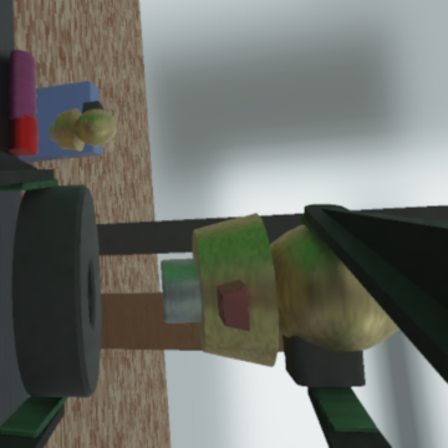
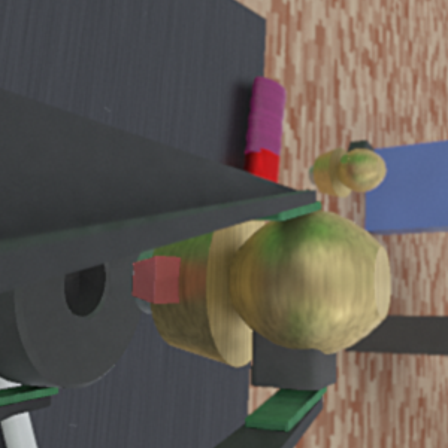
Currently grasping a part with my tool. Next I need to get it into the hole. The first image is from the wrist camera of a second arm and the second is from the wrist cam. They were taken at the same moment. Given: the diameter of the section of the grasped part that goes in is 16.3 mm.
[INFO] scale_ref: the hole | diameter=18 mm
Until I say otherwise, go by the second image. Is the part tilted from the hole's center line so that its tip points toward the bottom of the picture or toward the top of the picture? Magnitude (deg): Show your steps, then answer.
Tip at x=149, y=279
50 mm back along its center line: x=345, y=281
If it were straight, that would be at x=344, y=285
The difference has a component of 3.7 px toward the top of the picture
At about 4.56 px/mm, that's 3.7 / 4.56 = 0.8 mm
Its back end leans asin(0.8 / 50) = 1° that way, so its tip points toward the bottom of the picture
Answer: Down, 1°
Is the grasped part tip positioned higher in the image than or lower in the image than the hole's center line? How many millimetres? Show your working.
Tip at x=149, y=279, hole at x=88, y=280
Gap along the axis ≈ 18.8 mm
Pushed straight in, it lands at x=84, y=277
Its miss has a component of 3.1 px toward the top of the picture
Scale that way ≈ 4.0 px/mm
Offset = 3.1 / 4.0 = 0.8 mm
Answer: Higher, 0.8 mm
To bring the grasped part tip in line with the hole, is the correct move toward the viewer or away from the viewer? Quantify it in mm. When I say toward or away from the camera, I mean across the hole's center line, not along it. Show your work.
The second image: tip at x=149, y=279, hole at x=88, y=280
The first image: tip at x=162, y=290, hole at x=91, y=293
Let g be the gap along the axis, d the offset away from the second image's camera, and s the offset downward in the second image
s ≈ -0.8 mm
In the second image it looks 14.4 mm out along the axis: 0.82 g + 0.58 d = 14.4
In the first image it looks 18.5 mm out along the axis: 0.99 g + 0.1 d + 0.02 s = 18.5
Solving: g = 18.9 mm, d = -1.9 mm
Answer: Away, 1.9 mm
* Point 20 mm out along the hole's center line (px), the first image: x=167, y=292
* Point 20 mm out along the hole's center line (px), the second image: x=156, y=283
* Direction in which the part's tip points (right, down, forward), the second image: [-0.94, 0.06, 0.33]
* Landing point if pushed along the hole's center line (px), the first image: x=91, y=291
